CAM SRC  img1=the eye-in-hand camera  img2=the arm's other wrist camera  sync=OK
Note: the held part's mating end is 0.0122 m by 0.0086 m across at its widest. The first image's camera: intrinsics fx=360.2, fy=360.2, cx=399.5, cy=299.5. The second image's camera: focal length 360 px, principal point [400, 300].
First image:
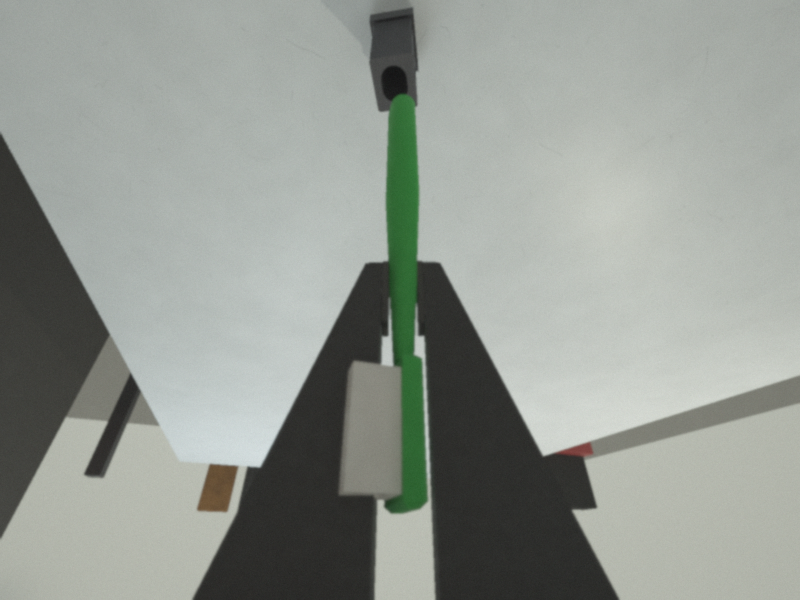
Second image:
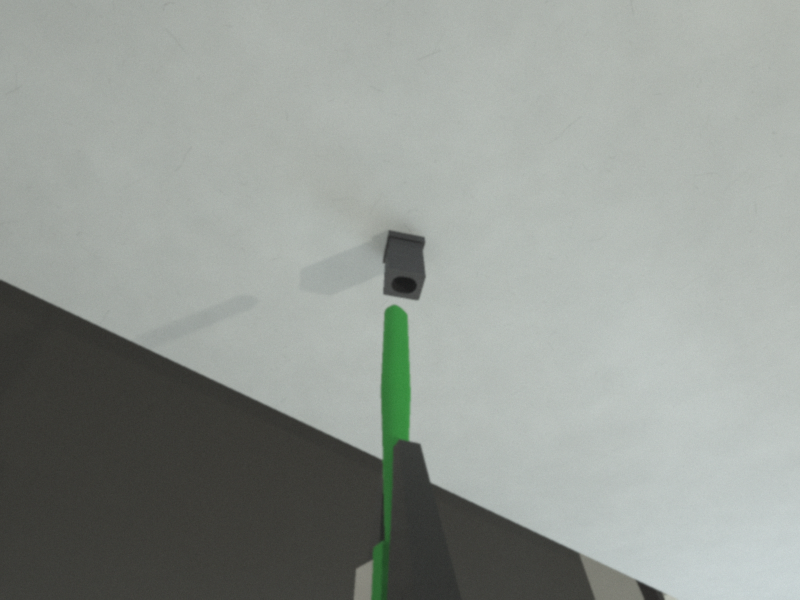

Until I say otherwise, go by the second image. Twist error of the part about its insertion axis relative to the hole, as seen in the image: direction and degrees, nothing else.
clockwise 26°

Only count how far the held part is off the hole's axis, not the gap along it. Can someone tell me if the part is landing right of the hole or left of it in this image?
It's landing left of it.

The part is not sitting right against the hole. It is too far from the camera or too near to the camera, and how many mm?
Too near to the camera, by 5 mm.

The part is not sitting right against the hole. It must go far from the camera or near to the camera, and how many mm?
Far from the camera, by 5 mm.

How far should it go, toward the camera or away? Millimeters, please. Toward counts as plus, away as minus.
-5 mm

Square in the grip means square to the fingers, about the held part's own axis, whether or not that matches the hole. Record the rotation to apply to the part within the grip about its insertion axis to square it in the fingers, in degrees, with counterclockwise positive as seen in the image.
+19°

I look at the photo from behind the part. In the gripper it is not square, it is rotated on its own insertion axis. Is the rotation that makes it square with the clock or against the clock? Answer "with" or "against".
against
